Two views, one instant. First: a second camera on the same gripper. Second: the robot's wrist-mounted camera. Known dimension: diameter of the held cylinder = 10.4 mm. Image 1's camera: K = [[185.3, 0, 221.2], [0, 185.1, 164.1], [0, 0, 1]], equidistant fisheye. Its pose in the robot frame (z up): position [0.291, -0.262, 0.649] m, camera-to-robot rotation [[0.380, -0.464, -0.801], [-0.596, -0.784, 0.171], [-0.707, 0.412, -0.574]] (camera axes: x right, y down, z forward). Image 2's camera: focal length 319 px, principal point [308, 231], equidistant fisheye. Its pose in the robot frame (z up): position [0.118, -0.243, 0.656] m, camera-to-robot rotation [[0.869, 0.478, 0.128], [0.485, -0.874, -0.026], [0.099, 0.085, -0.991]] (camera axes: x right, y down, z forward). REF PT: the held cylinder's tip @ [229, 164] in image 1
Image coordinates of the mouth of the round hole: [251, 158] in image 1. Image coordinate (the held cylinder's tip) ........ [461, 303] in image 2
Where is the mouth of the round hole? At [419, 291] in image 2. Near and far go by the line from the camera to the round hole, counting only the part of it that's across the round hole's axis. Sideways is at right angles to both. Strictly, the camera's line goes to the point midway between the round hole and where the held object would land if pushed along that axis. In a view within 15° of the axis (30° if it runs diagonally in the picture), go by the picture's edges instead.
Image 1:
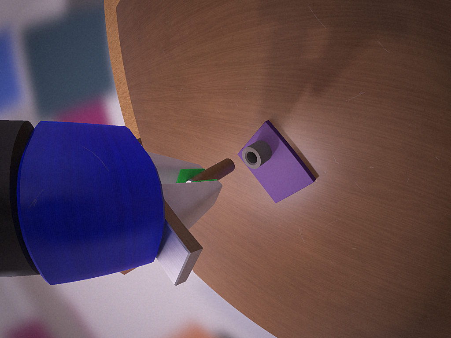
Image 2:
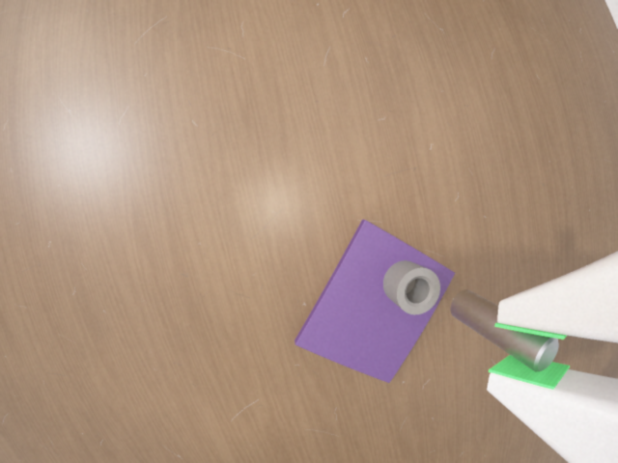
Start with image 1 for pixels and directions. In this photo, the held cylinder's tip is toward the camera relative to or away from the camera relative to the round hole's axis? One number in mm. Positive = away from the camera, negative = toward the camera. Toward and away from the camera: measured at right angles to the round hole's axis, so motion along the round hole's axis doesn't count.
-2
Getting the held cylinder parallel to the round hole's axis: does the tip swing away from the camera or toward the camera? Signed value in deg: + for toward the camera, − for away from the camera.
10
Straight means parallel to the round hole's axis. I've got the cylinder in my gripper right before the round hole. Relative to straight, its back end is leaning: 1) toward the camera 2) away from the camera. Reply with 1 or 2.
1
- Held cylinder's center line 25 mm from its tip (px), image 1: [206, 178]
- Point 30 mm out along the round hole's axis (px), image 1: [225, 174]
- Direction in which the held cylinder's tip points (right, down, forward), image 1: [0.62, -0.34, 0.71]
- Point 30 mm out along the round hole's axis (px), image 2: [457, 315]
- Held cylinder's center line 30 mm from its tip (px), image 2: [525, 342]
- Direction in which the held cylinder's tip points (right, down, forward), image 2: [-0.24, -0.19, 0.95]
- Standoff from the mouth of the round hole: 24 mm
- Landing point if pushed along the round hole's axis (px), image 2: [429, 286]
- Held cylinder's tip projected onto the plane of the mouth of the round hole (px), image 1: [249, 152]
